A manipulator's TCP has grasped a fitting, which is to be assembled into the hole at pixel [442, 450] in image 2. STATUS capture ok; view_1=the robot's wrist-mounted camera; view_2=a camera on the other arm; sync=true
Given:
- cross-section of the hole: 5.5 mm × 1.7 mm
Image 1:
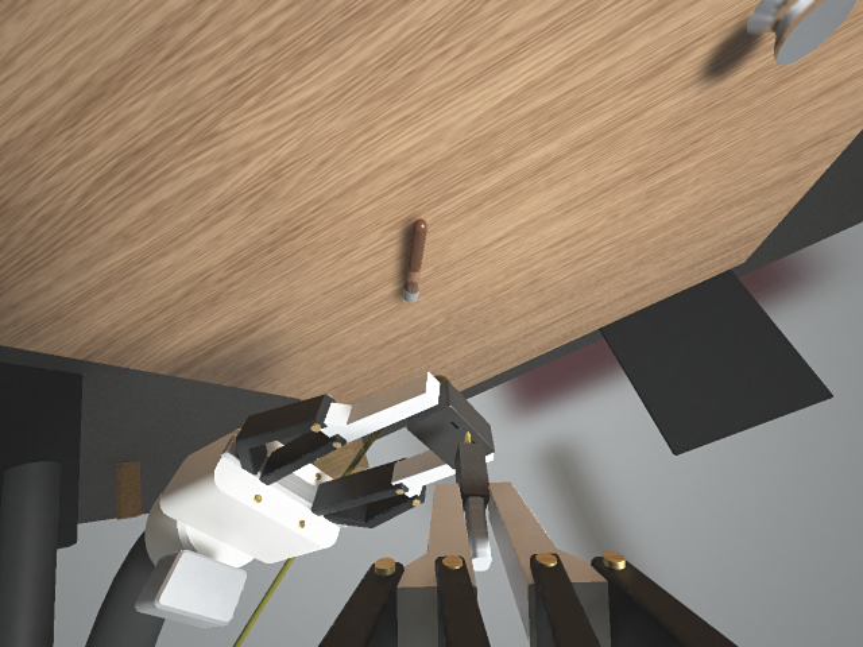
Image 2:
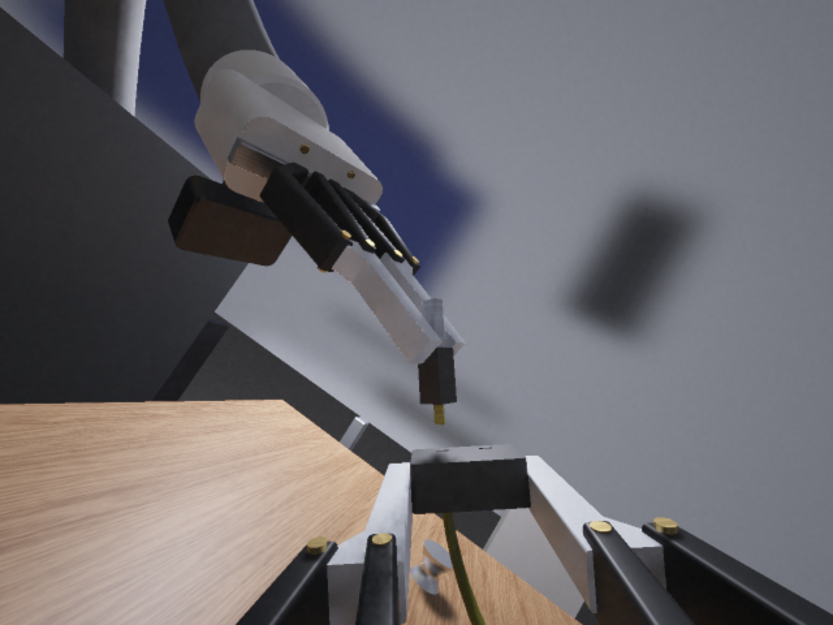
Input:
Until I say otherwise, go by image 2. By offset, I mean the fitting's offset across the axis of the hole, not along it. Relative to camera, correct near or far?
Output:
Near

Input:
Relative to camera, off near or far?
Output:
Far

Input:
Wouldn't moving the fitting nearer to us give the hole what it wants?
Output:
Yes
